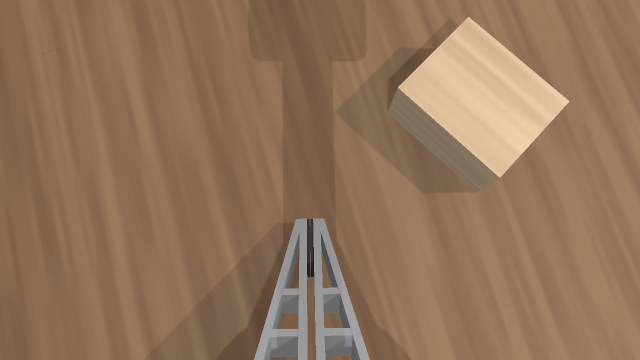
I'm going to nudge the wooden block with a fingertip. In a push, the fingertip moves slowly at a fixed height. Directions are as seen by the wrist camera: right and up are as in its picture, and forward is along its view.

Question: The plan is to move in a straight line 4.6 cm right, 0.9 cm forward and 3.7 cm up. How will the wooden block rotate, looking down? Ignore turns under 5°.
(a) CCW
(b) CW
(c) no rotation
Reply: b
